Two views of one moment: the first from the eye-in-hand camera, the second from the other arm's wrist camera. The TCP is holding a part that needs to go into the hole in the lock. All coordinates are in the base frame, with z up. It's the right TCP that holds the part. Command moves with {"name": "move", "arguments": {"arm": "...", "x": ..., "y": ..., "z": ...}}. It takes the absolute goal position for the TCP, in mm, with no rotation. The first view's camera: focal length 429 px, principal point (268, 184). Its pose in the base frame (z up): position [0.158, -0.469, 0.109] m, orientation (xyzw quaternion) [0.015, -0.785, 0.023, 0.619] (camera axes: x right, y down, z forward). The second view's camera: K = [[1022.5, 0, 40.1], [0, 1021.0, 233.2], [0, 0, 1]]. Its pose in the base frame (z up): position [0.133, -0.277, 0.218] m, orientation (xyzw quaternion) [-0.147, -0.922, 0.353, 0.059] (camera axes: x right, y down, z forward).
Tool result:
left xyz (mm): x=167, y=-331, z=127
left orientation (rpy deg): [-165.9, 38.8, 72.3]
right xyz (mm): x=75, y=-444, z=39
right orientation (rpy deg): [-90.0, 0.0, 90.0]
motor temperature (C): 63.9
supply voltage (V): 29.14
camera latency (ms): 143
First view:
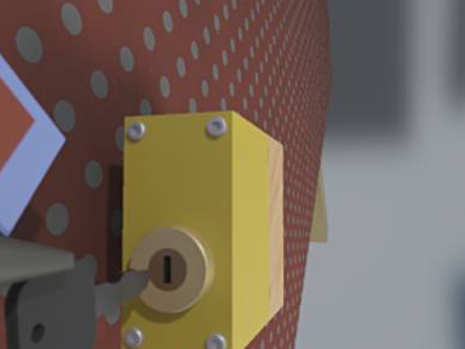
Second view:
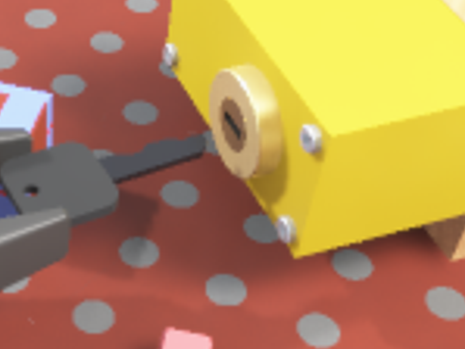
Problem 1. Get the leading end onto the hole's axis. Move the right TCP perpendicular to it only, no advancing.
{"name": "move", "arguments": {"arm": "right", "x": 75, "y": -444, "z": 42}}
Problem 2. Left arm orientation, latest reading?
[-165.9, 38.8, 72.3]
